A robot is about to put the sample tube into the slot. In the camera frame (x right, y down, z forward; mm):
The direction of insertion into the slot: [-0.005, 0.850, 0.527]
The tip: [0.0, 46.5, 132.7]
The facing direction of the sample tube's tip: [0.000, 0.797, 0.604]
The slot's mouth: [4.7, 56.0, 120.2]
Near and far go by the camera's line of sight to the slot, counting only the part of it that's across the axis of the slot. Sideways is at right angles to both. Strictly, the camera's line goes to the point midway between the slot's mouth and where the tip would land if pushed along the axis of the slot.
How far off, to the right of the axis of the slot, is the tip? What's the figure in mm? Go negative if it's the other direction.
-5
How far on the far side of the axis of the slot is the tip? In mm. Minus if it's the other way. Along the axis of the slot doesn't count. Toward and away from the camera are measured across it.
16
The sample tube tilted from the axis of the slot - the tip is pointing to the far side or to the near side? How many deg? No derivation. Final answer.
Far side, 5°
